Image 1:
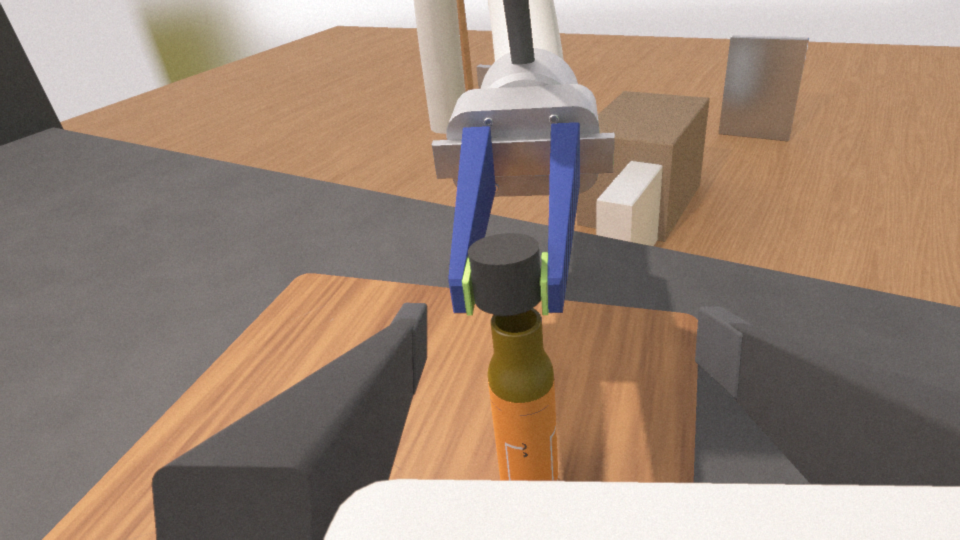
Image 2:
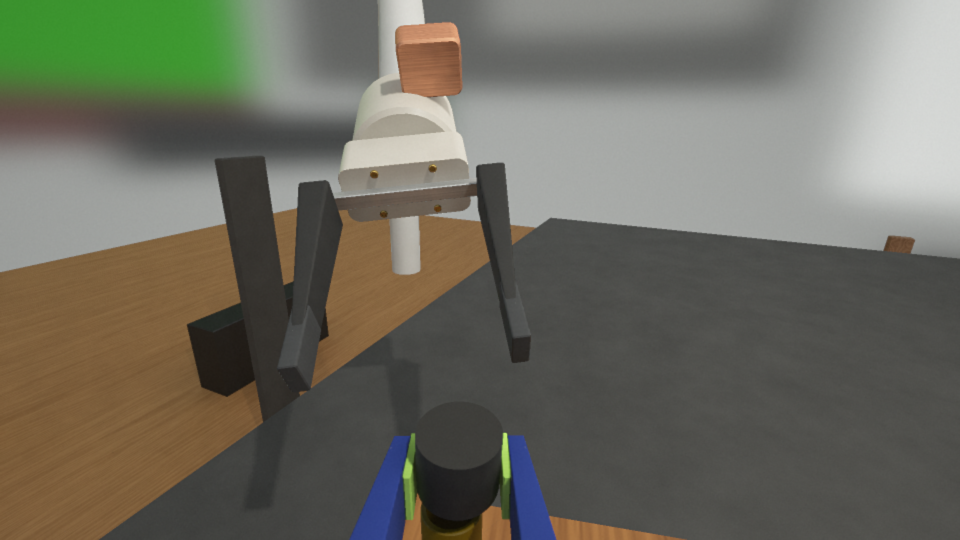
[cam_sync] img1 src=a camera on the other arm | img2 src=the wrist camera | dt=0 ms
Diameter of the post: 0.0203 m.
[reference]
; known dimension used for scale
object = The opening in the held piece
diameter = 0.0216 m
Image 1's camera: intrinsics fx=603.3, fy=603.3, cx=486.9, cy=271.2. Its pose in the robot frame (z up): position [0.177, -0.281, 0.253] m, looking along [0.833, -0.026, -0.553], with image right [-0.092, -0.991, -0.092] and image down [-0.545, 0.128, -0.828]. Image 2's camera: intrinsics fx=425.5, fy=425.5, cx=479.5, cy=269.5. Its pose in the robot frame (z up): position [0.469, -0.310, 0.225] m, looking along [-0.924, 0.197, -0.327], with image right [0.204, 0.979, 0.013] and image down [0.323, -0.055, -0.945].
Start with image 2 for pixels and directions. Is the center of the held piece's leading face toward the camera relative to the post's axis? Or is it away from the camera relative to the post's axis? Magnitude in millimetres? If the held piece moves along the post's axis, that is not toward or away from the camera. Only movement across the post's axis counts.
0.2 mm toward
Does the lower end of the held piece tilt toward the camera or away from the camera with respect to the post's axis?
away
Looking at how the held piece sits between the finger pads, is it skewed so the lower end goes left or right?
left
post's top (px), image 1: (516, 319)
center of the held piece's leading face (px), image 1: (508, 297)
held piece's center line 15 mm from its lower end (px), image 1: (504, 263)
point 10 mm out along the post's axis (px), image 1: (514, 298)
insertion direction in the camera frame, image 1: [0.09, 0.83, 0.55]
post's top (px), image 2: (451, 506)
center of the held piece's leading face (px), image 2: (458, 481)
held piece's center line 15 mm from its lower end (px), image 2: (459, 447)
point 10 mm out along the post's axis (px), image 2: (451, 482)
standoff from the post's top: 10.5 mm
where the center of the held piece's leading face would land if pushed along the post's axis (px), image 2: (458, 507)
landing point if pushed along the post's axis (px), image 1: (510, 319)
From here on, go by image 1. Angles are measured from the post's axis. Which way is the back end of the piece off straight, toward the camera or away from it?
Away from the camera, by 6°.
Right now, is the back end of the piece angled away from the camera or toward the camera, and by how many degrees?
Away from the camera, 6 degrees
